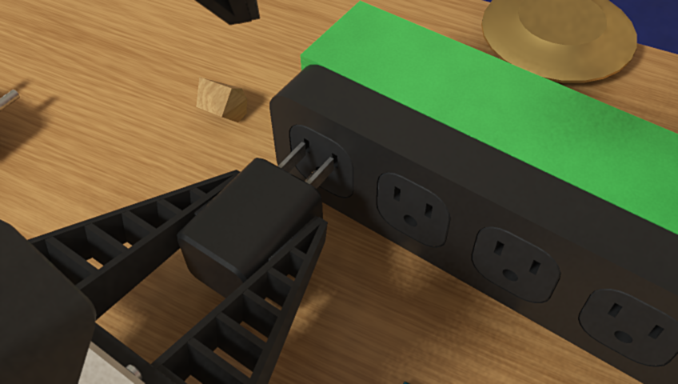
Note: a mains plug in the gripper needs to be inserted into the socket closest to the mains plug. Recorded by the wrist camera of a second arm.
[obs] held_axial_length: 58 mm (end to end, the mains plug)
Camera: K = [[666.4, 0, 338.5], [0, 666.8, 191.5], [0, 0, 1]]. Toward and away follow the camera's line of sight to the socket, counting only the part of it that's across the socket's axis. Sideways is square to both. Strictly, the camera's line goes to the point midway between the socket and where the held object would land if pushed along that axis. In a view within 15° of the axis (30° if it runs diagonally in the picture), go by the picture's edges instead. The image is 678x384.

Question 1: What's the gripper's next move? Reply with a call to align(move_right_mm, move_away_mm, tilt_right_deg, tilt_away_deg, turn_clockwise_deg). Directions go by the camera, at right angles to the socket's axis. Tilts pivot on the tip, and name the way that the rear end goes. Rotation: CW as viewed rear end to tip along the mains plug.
align(0.2, 0.3, 0, 0, 0)
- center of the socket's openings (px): (321, 162)
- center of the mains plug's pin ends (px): (318, 164)
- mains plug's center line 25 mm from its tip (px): (276, 208)
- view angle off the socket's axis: 60°
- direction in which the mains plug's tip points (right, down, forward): [0.58, -0.65, 0.49]
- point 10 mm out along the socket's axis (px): (305, 179)
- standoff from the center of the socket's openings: 1.4 mm
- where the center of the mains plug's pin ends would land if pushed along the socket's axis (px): (321, 161)
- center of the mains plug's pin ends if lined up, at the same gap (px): (319, 164)
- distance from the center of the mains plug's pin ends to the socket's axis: 0.3 mm
